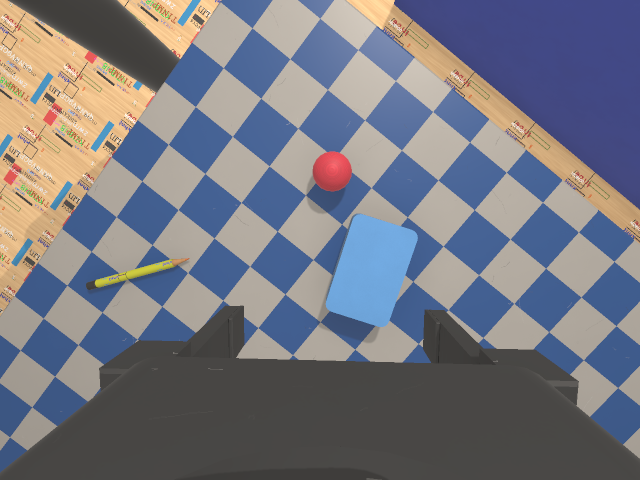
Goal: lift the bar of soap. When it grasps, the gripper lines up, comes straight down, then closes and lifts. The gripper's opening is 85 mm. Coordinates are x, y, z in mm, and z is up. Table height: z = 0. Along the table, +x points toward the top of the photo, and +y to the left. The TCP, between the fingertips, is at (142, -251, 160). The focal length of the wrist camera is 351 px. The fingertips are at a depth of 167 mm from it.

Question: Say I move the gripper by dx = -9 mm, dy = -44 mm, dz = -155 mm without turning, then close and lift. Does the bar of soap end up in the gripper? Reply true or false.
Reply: false

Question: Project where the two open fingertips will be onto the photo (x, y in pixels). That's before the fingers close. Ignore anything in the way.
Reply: (334, 277) and (428, 279)

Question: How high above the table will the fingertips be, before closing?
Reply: 5 mm

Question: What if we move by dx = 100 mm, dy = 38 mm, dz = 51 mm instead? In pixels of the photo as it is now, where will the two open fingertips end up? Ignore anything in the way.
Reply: (73, 67) and (347, 65)

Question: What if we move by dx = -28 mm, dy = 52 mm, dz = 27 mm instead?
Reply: (105, 410) and (308, 417)
